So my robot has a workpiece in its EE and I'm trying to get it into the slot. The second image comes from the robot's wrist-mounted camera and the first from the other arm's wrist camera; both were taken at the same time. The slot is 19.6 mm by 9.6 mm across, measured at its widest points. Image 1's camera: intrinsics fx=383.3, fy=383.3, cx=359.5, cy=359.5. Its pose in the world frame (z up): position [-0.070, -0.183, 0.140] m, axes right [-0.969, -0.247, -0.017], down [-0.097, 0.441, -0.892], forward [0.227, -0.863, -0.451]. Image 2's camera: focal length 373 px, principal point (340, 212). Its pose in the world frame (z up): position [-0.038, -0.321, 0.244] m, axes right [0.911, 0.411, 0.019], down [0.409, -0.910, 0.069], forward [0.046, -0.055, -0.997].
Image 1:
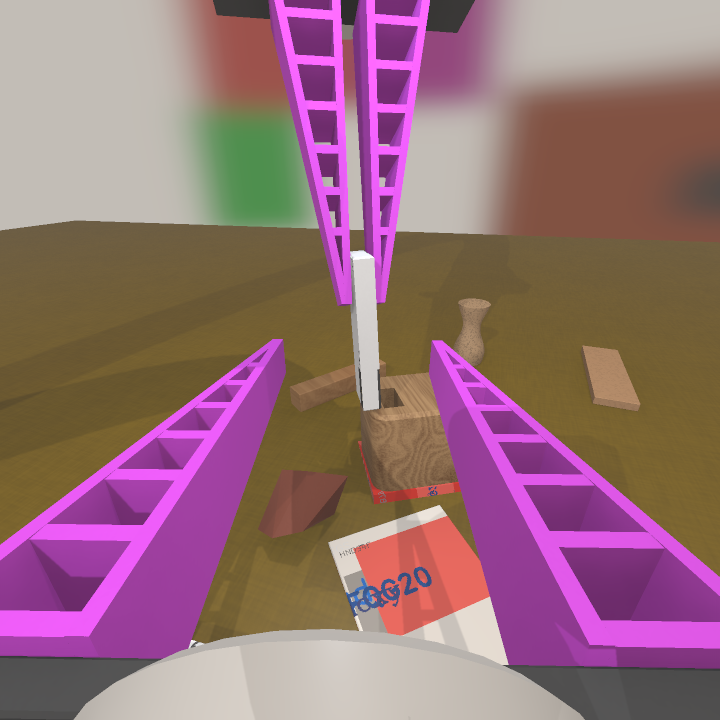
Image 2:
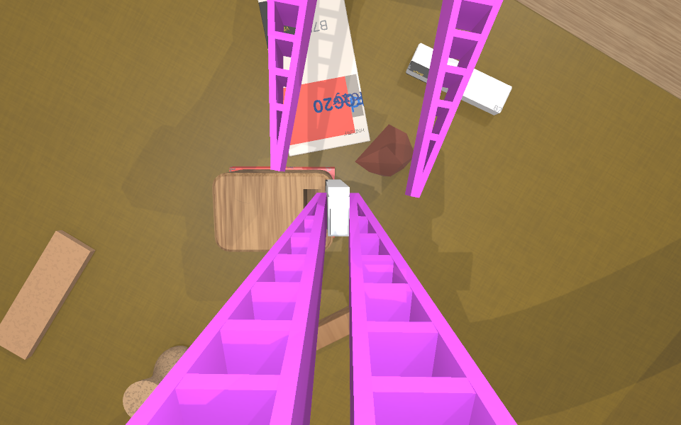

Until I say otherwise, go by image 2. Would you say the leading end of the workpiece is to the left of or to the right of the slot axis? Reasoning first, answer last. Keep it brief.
Tip at (332, 196), slot at (312, 206)
Gap along the axis ≈ 2.7 mm
Pushed straight in, it lands at (332, 195)
Its miss has a component of 20.6 px right
Scale that way ≈ 1.85 px/mm
Offset = 20.6 / 1.85 = 11.1 mm
=> Right

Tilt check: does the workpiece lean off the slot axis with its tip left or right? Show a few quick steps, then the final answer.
Tip at (332, 196)
50 mm back along its center line: (337, 207)
If it were straight, that would be at (332, 211)
The difference has a component of 4.5 px right
At about 2.5 px/mm, that's 4.5 / 2.5 = 1.8 mm
Its rear end leans asin(1.8 / 50) = 2° that way, so its tip points left
=> Left

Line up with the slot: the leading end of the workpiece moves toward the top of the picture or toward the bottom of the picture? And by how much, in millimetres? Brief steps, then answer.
Tip at (332, 196), slot at (312, 206)
Gap along the axis ≈ 2.7 mm
Pushed straight in, it lands at (332, 195)
Its miss has a component of 11.3 px toward the top of the picture
Scale that way ≈ 1.83 px/mm
Offset = 11.3 / 1.83 = 6.2 mm
=> 6.2 mm down

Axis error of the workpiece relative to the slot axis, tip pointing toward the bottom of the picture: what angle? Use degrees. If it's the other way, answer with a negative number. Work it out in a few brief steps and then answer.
Tip at (332, 196)
50 mm back along its center line: (337, 207)
If it were straight, that would be at (332, 211)
The difference has a component of 3.9 px toward the top of the picture
At about 2.46 px/mm, that's 3.9 / 2.46 = 1.6 mm
Its rear end leans asin(1.6 / 50) = 2° that way, so its tip points toward the bottom of the picture
=> 2

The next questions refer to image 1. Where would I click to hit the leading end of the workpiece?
(368, 400)

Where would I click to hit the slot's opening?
(389, 397)

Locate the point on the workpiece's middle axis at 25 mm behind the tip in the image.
(365, 349)

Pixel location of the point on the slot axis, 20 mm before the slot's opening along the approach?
(389, 358)

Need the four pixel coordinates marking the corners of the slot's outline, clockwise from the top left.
(375, 389), (394, 387), (404, 406), (384, 408)

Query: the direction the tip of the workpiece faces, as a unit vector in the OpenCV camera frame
[0.06, 0.91, 0.40]

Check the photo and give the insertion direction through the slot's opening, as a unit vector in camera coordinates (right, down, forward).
[0.03, 0.93, 0.36]

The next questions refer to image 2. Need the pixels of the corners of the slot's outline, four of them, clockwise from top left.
(303, 188), (321, 189), (321, 224), (303, 224)

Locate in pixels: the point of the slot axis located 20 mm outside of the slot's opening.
(309, 213)

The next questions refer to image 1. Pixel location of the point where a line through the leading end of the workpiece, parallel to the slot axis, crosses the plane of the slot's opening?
(368, 406)

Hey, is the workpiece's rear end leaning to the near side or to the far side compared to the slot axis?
Near side

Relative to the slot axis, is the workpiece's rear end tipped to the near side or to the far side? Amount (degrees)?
2° to the near side
